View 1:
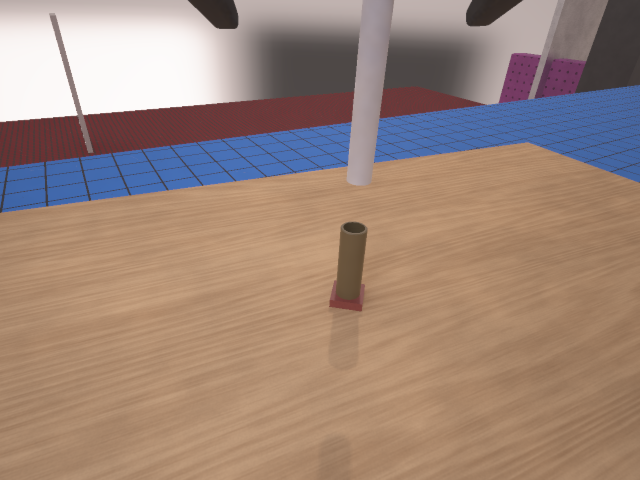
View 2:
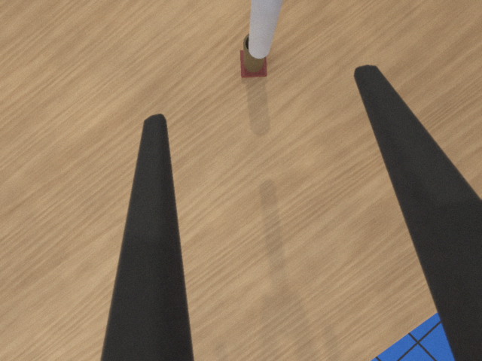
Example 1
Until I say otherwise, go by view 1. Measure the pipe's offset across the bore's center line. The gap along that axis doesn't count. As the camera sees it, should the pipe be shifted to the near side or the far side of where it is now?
the far side

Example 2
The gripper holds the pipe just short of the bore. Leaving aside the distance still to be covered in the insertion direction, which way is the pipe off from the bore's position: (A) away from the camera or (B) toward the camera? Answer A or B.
B
